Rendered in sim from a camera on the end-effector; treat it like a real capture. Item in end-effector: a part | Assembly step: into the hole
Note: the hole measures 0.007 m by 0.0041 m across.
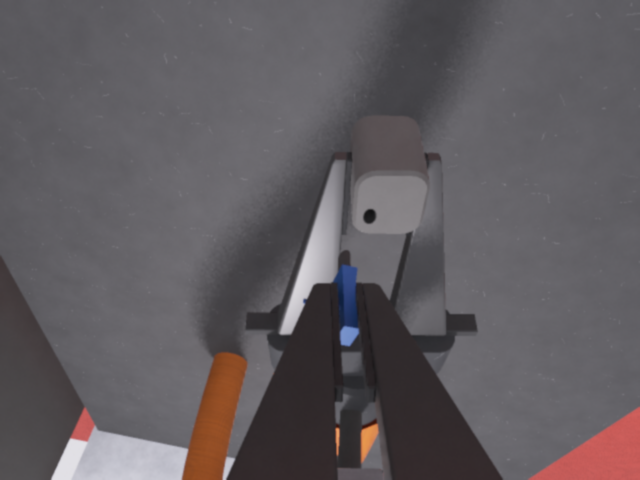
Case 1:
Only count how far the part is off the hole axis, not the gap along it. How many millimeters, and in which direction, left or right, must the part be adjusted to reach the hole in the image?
9 mm, right
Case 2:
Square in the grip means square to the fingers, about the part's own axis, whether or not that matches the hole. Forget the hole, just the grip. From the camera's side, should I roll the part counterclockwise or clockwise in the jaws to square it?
counterclockwise
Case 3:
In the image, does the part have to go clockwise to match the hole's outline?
No.
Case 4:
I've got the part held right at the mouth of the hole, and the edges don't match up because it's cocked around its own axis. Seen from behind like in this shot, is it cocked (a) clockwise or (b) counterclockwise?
a
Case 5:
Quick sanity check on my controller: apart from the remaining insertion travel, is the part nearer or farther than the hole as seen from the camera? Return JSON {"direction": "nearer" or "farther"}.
{"direction": "nearer"}
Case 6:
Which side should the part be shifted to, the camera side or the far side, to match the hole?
The far side, 7 mm.
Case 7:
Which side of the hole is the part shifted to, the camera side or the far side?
The camera side, 7 mm.
